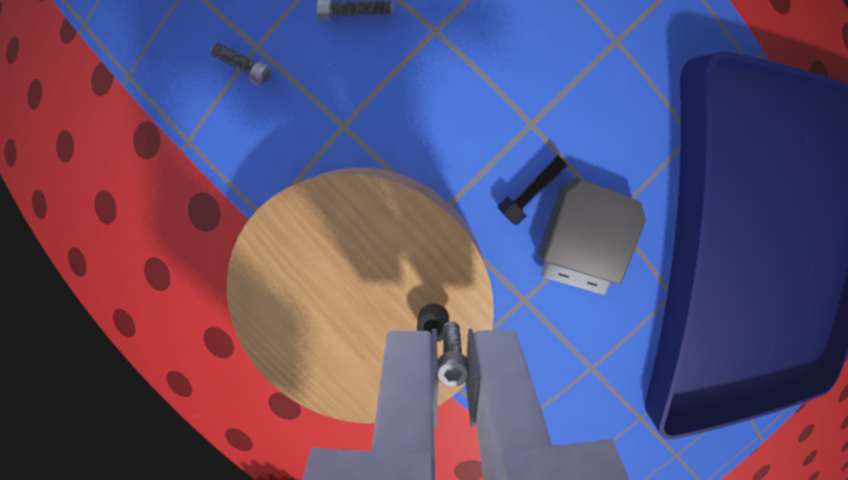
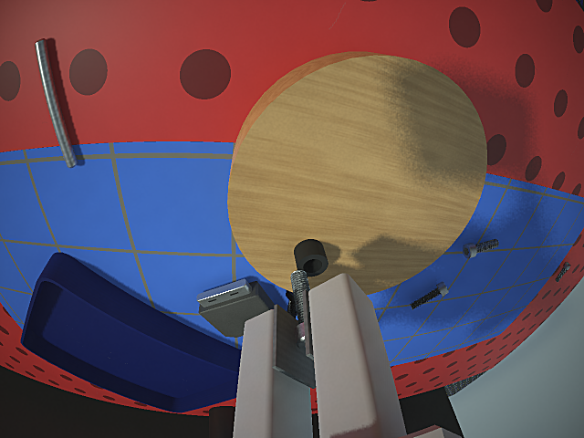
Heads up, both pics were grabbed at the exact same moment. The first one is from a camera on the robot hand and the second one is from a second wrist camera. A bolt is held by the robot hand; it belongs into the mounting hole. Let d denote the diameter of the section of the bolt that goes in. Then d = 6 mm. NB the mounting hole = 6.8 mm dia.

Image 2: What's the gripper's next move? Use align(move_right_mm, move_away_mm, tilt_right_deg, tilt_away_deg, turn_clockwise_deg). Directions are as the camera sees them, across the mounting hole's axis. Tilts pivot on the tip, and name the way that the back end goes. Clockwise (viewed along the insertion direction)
align(5.6, -2.8, 0, 0, 0)
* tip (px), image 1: [451, 328]
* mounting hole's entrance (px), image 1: [433, 328]
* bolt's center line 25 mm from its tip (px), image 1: [452, 369]
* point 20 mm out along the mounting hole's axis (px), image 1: [431, 359]
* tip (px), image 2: [298, 275]
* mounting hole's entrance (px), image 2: [312, 266]
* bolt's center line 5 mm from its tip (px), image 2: [300, 285]
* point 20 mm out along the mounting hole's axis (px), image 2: [324, 312]
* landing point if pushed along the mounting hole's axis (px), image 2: [298, 274]
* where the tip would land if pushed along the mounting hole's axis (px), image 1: [451, 328]
